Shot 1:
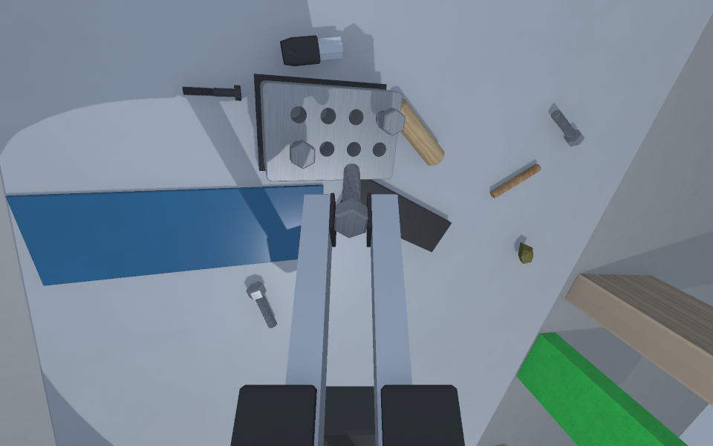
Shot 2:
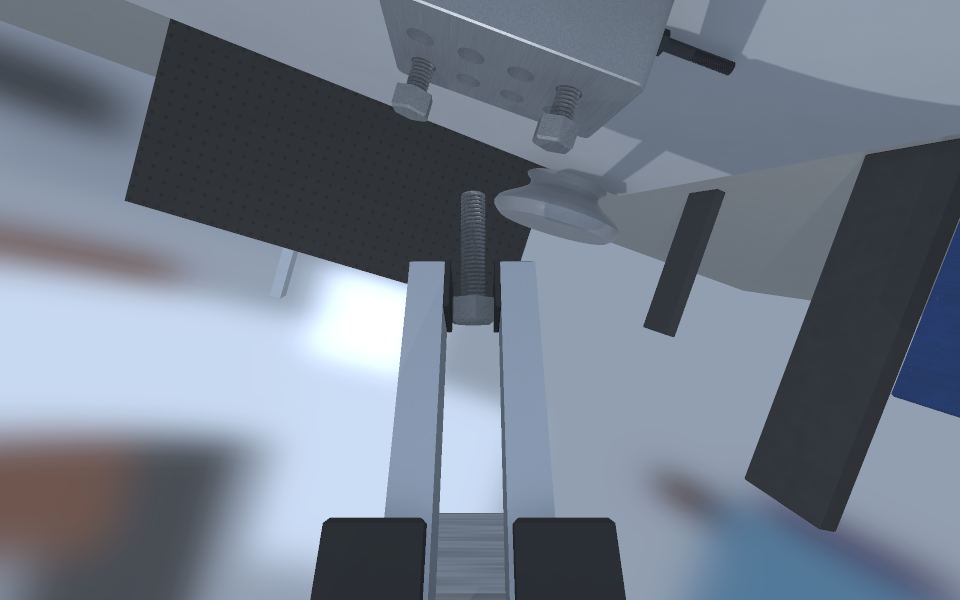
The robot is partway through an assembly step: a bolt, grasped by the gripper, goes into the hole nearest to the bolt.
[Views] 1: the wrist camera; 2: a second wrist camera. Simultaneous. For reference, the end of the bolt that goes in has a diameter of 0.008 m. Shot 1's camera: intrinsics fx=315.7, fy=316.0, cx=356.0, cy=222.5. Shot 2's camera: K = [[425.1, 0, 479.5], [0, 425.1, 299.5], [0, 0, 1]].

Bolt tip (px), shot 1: (351, 170)
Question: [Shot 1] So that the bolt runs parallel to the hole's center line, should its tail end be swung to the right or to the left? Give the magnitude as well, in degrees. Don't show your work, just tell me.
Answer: Right, 17 deg
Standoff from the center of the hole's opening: 41.0 mm
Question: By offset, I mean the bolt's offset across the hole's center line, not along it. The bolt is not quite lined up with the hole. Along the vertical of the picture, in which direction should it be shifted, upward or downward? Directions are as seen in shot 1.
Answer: Upward
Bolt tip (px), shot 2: (473, 195)
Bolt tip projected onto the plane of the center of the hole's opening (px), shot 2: (512, 69)
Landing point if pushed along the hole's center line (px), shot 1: (331, 151)
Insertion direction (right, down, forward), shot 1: [-0.30, -0.42, 0.86]
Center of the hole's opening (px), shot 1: (327, 149)
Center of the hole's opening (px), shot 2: (520, 74)
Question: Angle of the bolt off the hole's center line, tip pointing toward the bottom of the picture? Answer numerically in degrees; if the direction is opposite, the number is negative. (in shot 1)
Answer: -13
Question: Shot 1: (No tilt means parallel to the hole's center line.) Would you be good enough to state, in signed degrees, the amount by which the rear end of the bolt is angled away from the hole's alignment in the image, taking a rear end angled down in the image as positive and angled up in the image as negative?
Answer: +13°
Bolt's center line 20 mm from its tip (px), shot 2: (473, 255)
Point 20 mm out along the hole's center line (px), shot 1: (335, 157)
